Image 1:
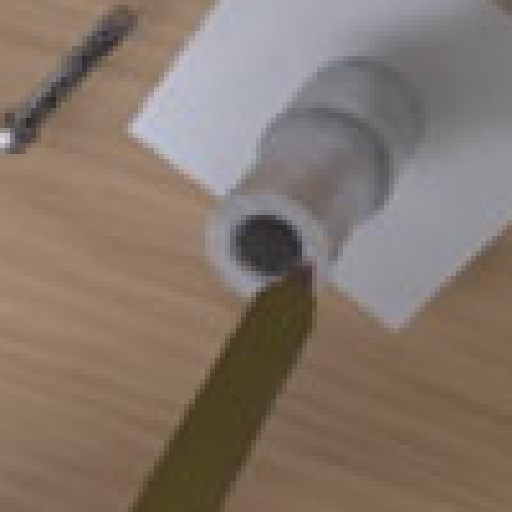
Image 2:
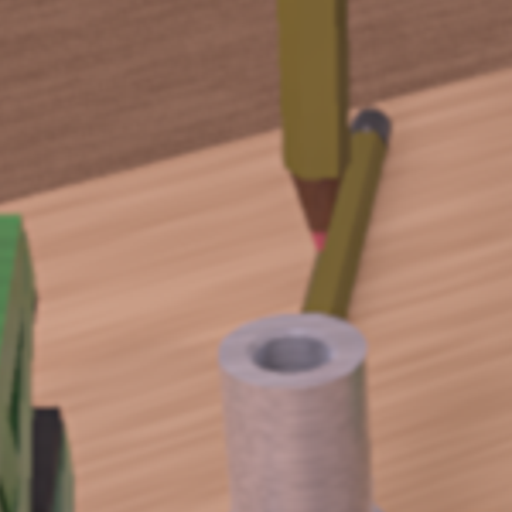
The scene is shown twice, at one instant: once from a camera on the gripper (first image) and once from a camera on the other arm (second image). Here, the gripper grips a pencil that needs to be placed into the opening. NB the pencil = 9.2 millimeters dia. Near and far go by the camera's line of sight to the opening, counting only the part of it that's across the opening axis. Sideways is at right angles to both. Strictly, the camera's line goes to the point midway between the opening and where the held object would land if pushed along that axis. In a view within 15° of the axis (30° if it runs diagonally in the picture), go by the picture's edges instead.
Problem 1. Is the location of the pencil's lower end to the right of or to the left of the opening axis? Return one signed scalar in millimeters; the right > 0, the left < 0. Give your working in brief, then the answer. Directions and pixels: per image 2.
Leading end at (319, 250), opening at (292, 349)
Gap along the axis ≈ 9.5 mm
Pushed straight in, it lands at (322, 311)
Its miss has a component of 33.0 px to the right
Scale that way ≈ 7.37 px/mm
Offset = 33.0 / 7.37 = 4.5 mm
Answer: +4.5
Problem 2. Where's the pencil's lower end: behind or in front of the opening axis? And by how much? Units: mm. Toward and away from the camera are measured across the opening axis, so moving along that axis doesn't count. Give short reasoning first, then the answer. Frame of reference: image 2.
Image 2: leading end at (319, 250), opening at (292, 349)
Image 1: leading end at (312, 261), opening at (267, 248)
Let g be the gap along the axis, d the offset away from image 2's camera, and s the offset to the right in image 2
s ≈ 4.5 mm
In image 2 it looks 13.2 mm out along the axis: 0.87 g + 0.5 d = 13.2
In image 1 it looks -2.1 mm out along the axis: 0.57 g - 0.81 d + 0.16 s = -2.1
Solving: g = 9.4 mm, d = 10.1 mm
Answer: behind, 10.1 mm
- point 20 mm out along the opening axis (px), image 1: (221, 315)
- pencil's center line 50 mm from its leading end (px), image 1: (192, 479)
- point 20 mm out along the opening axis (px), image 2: (283, 215)
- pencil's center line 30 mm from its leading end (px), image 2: (313, 41)
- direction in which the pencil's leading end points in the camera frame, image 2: [0.00, 0.83, 0.55]
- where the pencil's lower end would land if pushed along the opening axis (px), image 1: (331, 231)
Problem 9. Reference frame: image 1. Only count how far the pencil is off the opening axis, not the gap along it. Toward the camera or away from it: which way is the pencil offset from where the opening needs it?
Toward
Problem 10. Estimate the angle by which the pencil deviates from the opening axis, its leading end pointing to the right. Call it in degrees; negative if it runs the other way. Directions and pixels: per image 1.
-1
